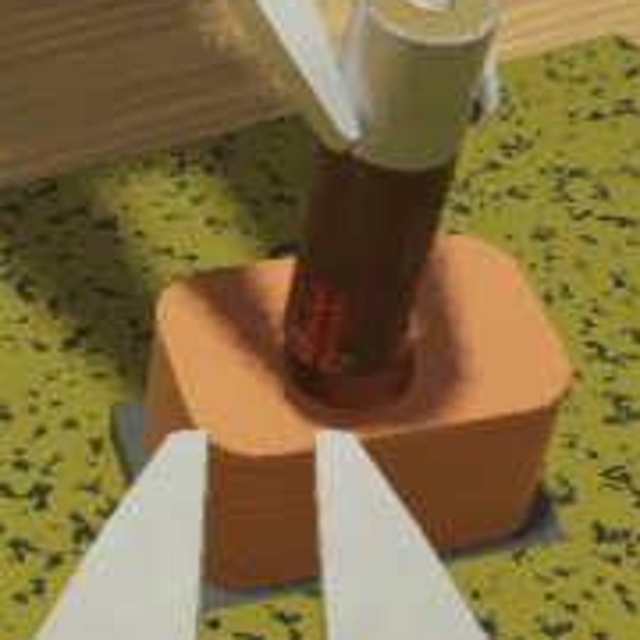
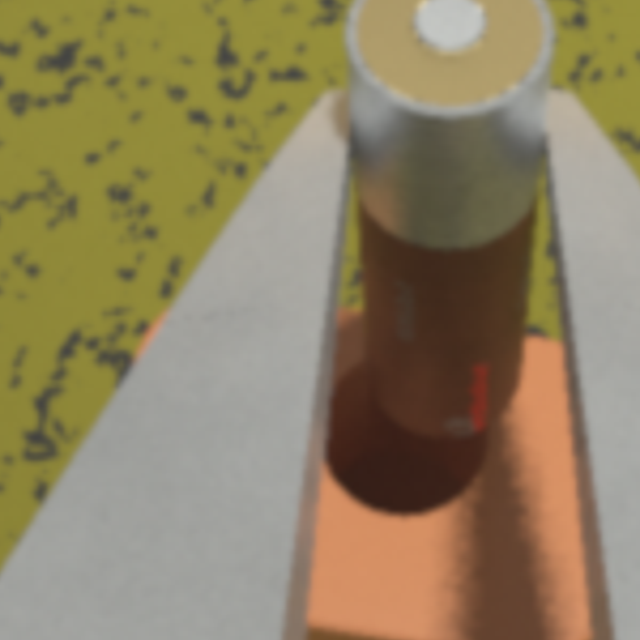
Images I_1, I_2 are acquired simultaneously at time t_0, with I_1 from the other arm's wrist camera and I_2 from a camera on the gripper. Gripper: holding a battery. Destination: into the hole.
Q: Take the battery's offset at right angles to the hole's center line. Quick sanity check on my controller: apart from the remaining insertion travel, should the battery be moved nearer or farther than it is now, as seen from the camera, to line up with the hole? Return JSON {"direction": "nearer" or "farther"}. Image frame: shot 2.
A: {"direction": "nearer"}

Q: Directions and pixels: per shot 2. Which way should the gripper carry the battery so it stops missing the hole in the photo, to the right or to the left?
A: It should carry it to the left.

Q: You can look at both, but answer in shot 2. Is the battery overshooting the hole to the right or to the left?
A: right

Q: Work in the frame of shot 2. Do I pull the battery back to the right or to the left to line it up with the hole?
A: left

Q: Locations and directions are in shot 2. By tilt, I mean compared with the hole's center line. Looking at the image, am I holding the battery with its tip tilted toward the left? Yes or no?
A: No

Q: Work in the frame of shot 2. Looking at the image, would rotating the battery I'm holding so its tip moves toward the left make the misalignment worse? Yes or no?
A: No
